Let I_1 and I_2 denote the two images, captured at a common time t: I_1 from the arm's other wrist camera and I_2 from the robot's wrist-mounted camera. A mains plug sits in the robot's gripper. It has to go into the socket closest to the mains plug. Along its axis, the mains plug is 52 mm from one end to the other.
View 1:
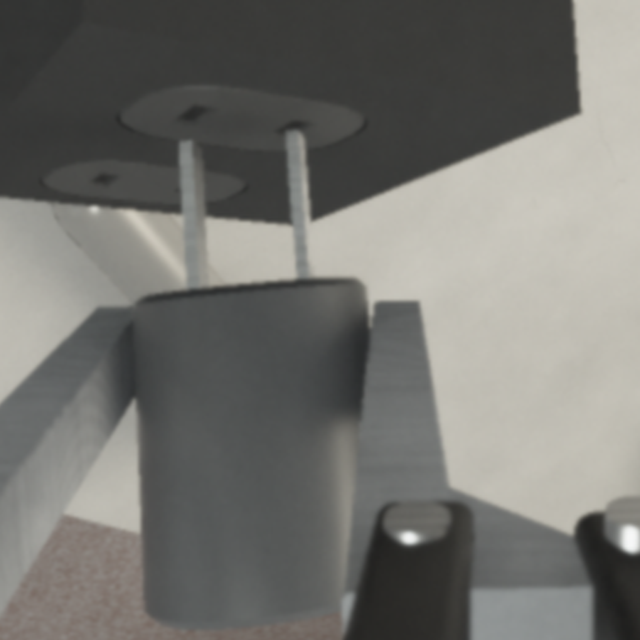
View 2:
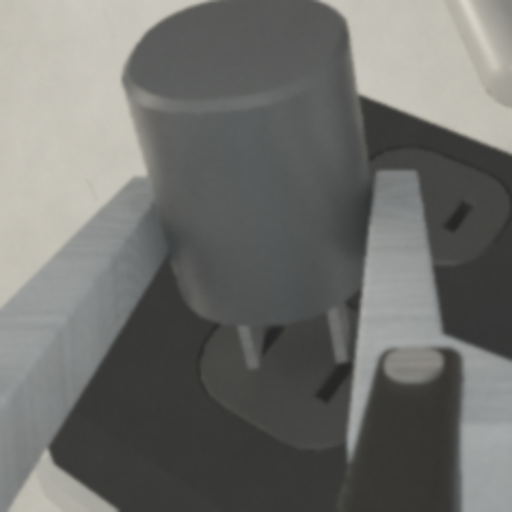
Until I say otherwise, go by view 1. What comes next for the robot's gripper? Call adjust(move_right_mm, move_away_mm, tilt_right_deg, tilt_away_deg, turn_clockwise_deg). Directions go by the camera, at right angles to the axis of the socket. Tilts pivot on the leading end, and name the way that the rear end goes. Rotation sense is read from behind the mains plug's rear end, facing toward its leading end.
adjust(0.1, -0.3, -5, -5, 32)
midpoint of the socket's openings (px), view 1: x=244, y=122
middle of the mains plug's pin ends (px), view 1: x=242, y=137
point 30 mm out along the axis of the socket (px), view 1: x=236, y=375
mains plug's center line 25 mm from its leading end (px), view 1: x=255, y=347
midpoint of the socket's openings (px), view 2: x=300, y=358
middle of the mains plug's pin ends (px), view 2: x=300, y=349
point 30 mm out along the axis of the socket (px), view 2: x=281, y=215
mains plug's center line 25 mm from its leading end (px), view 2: x=272, y=217
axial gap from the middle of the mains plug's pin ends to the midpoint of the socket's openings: 0.002 m
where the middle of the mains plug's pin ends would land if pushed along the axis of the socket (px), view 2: x=301, y=357
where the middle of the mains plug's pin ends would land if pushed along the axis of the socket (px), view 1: x=243, y=123
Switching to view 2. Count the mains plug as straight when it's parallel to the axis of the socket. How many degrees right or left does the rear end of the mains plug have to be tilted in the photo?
3° right.
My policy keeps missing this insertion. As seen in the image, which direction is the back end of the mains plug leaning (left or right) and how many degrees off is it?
Left, 3 degrees
